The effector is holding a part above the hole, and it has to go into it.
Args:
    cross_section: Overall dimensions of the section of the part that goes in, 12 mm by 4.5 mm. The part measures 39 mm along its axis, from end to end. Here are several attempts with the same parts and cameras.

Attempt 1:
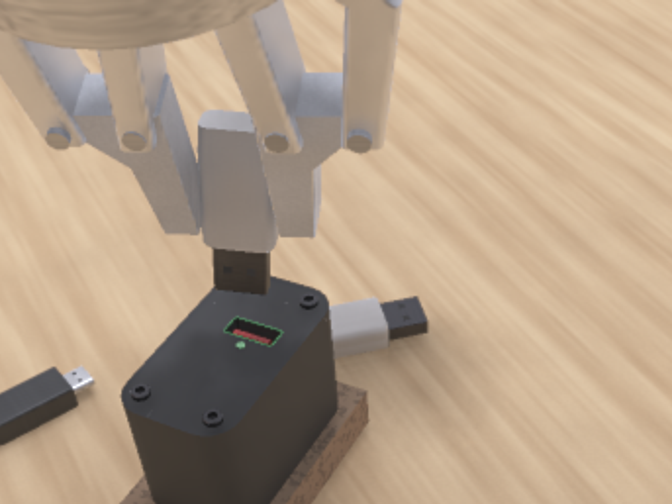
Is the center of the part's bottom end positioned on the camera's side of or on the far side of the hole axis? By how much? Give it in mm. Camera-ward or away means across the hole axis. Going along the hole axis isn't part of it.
far side, 1 mm

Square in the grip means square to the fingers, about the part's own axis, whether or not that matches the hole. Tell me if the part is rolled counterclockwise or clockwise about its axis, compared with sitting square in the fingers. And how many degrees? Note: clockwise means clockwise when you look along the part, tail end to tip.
0 degrees

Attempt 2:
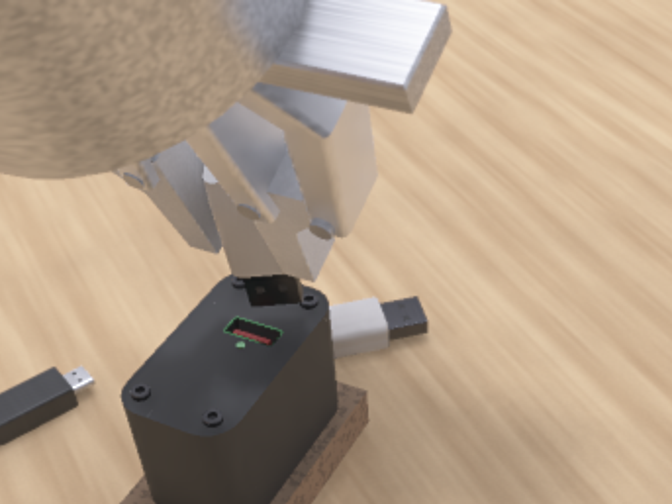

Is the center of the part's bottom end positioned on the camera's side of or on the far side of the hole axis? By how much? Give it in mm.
far side, 3 mm

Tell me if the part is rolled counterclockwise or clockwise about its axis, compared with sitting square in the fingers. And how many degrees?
counterclockwise, 26 degrees

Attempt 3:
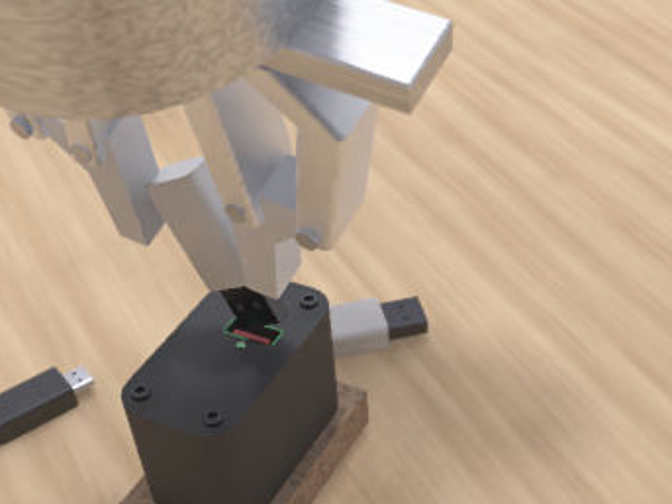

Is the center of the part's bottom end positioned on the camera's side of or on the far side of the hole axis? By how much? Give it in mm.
camera's side, 3 mm

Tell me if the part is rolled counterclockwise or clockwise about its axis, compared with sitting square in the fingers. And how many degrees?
0 degrees

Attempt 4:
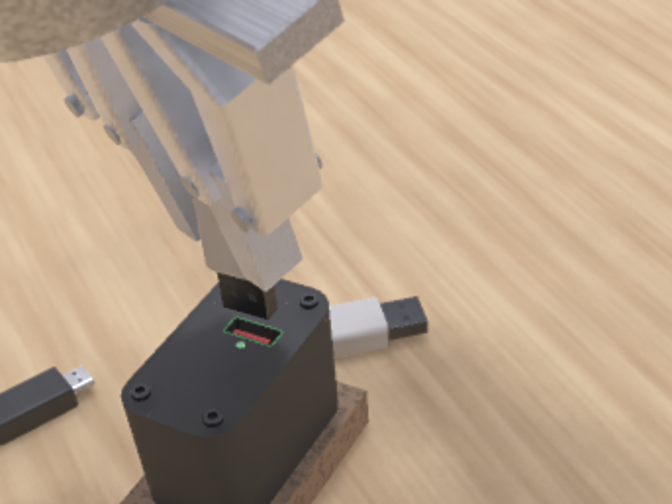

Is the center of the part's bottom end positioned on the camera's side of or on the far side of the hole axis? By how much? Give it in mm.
camera's side, 2 mm

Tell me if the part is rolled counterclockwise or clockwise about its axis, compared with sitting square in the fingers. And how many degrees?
counterclockwise, 22 degrees

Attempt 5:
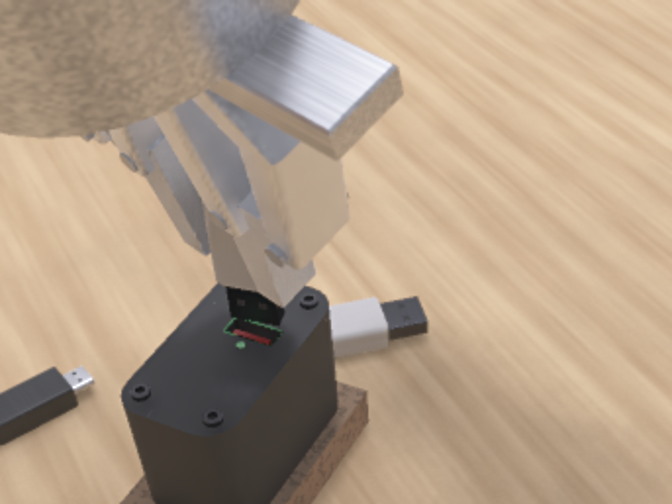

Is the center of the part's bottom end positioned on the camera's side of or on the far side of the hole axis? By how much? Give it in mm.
far side, 2 mm

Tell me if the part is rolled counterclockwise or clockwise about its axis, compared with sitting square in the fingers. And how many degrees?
counterclockwise, 27 degrees

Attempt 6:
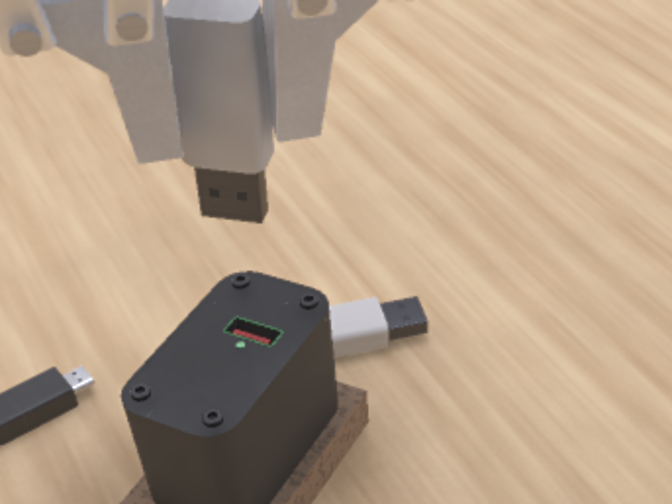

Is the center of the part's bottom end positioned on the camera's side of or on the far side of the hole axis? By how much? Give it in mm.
camera's side, 21 mm

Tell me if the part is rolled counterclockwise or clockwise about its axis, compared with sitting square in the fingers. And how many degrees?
clockwise, 27 degrees

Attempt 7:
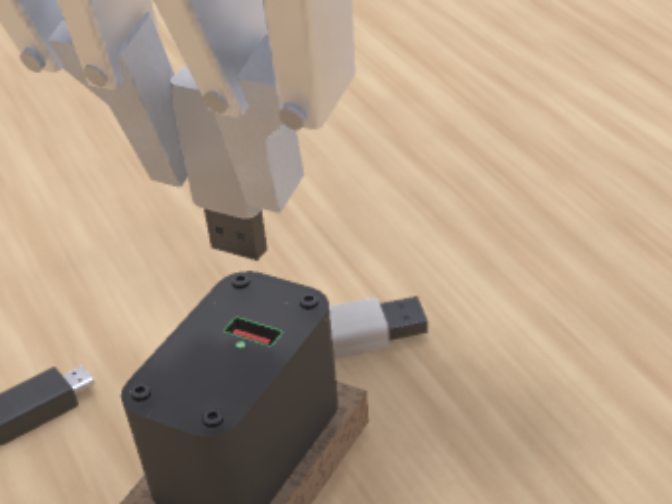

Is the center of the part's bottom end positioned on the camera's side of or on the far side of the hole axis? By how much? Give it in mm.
0 mm

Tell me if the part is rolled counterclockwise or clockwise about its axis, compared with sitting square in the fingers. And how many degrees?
0 degrees

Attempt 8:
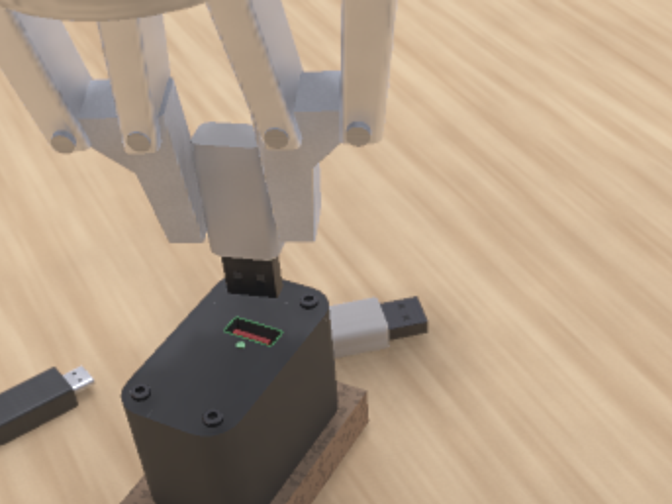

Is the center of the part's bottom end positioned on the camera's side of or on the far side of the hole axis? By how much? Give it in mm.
far side, 2 mm

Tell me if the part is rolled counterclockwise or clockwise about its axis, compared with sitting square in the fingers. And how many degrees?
clockwise, 7 degrees
